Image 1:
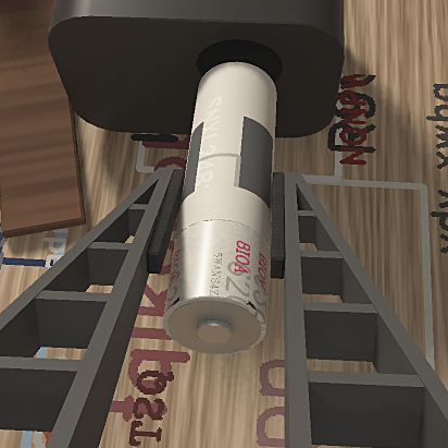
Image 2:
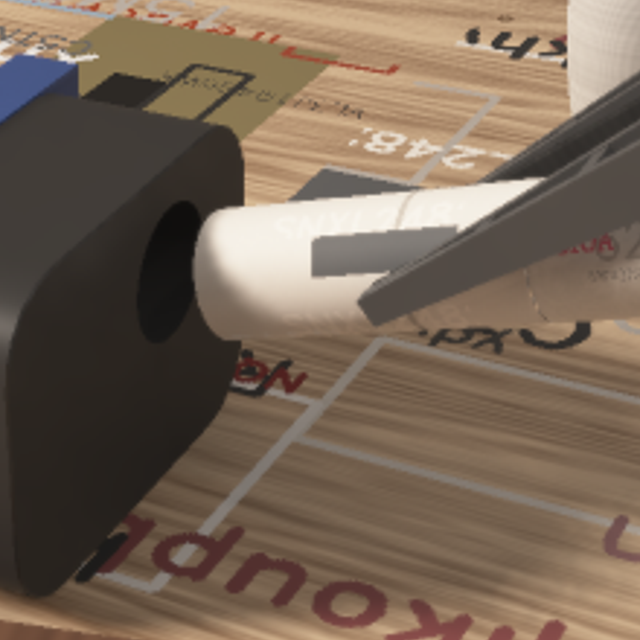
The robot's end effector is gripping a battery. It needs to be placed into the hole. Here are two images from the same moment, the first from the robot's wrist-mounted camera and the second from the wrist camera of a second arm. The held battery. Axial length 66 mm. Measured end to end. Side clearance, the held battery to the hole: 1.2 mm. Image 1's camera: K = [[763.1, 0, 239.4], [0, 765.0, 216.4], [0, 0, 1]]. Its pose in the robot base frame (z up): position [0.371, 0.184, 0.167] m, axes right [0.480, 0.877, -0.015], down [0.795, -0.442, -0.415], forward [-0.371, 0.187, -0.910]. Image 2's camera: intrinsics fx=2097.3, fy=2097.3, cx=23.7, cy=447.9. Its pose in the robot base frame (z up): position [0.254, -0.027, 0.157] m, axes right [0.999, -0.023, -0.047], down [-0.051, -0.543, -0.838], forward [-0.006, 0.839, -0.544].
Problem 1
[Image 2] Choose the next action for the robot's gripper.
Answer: Tilt the battery's tail end 15 degrees down in the image and 10 degrees away from the camera, pivoting on its leading end. Shift the battery 1.3 mm down in the image and 0.8 mm away from the camera. Then push it straight in.
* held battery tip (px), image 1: (237, 93)
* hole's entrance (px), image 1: (239, 66)
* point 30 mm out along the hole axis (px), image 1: (232, 178)
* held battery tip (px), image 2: (225, 275)
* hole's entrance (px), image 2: (171, 272)
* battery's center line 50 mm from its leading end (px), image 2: (571, 249)
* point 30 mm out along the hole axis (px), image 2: (369, 317)
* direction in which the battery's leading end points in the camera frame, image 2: [-0.81, 0.02, 0.59]
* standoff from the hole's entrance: 8.6 mm
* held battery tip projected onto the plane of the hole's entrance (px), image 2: (170, 262)
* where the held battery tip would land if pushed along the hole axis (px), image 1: (239, 62)
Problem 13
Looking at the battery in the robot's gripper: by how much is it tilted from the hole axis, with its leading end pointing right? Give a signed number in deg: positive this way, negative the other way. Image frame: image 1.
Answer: 1
